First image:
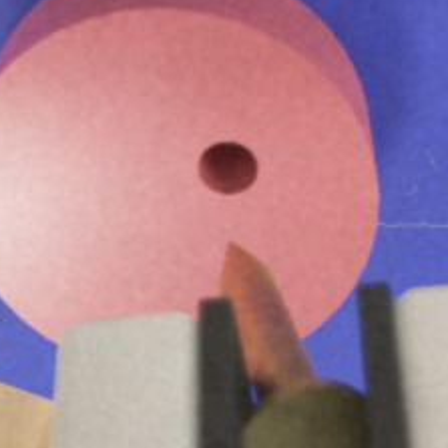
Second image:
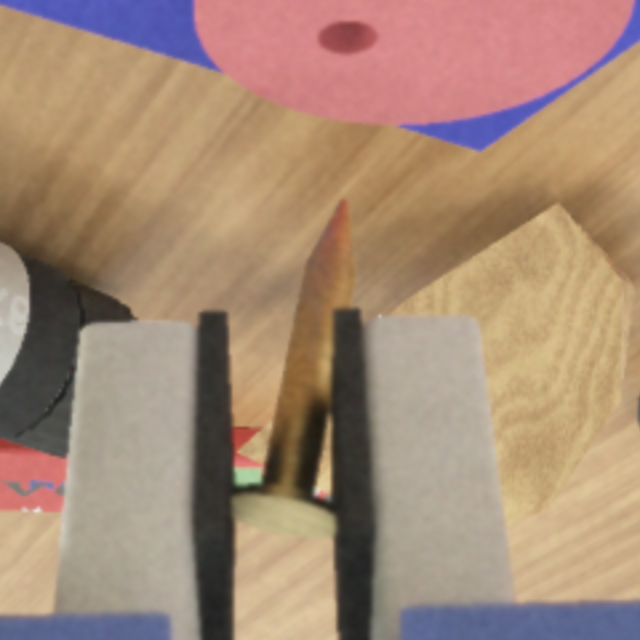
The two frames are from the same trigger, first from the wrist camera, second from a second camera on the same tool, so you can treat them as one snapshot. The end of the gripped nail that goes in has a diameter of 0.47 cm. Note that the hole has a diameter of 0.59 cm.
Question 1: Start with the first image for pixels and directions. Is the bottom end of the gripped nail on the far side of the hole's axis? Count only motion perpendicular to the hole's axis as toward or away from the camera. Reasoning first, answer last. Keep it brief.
The first image: tip at [231, 245], hole at [228, 168]
The second image: tip at [344, 201], hole at [347, 37]
Let g be the gap along the axis, d the offset away from the first image's camera, and s the offset to the right in the first image
s ≈ 0.7 mm
In the first image it looks 6.6 mm out along the axis: 0.46 g + 0.89 d - 0.01 s = 6.6
In the second image it looks 14.9 mm out along the axis: 0.84 g - 0.53 d - 0.12 s = 14.9
Solving: g = 17.0 mm, d = -1.4 mm
Final answer: No
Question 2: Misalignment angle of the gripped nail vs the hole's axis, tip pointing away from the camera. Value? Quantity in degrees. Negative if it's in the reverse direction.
3
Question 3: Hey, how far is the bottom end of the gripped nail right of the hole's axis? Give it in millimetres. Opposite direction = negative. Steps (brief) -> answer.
Tip at [231, 245], hole at [228, 168]
Gap along the axis ≈ 17.0 mm
Pushed straight in, it lands at [235, 156]
Its miss has a component of 7.2 px right
Scale that way ≈ 10.34 px/mm
Offset = 7.2 / 10.34 = 0.7 mm
Final answer: 0.7
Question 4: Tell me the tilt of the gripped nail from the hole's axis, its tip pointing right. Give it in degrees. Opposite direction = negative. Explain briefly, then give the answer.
Tip at [231, 245]
20 mm back along its center line: [280, 371]
If it were straight, that would be at [224, 382]
The difference has a component of 54.8 px right
At about 13.56 px/mm, that's 54.8 / 13.56 = 4.0 mm
Its back end leans asin(4.0 / 20) = 12° that way, so its tip points left
Final answer: -12
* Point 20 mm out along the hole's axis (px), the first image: [221, 276]
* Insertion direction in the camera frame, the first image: [-0.07, -0.53, 0.84]
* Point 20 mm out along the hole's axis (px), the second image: [356, 224]
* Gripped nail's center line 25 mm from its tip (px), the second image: [293, 460]
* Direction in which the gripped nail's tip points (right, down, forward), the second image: [0.18, -0.85, 0.49]
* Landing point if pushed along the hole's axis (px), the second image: [338, 44]
